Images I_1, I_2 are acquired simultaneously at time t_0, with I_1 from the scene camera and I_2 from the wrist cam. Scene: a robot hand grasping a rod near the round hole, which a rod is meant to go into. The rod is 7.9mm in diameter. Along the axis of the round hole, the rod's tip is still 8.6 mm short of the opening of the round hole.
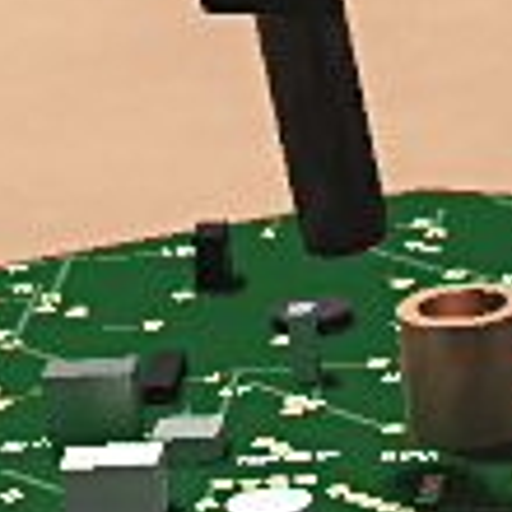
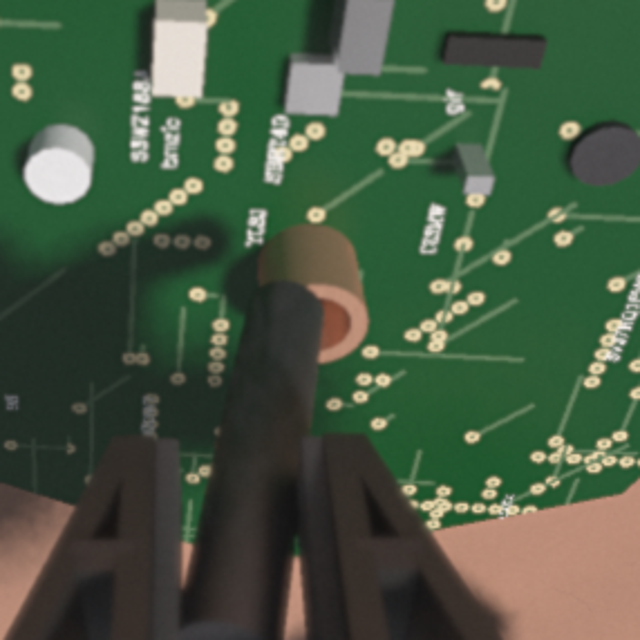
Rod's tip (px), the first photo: (345, 235)
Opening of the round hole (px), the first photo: (462, 304)
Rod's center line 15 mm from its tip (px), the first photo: (314, 84)
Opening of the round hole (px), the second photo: (315, 325)
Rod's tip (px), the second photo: (285, 312)
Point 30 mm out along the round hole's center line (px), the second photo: (345, 542)
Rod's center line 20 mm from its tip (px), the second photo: (262, 444)
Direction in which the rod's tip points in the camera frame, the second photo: [0.22, -0.52, 0.82]
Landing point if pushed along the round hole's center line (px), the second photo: (279, 260)
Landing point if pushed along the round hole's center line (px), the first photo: (354, 329)

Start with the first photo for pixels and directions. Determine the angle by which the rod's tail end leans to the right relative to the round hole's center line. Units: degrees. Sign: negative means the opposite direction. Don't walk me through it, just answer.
-6

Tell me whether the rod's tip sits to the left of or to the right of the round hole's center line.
Left

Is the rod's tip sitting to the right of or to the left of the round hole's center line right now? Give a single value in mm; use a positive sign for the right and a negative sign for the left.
-9.6

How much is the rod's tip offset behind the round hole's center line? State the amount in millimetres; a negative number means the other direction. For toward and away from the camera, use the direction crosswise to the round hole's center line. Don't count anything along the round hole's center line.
-3.8

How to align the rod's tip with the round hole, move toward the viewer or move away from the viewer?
Away

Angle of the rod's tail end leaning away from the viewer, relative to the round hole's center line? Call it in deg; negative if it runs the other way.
-10

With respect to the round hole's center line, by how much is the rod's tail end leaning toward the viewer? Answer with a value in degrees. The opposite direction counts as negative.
10
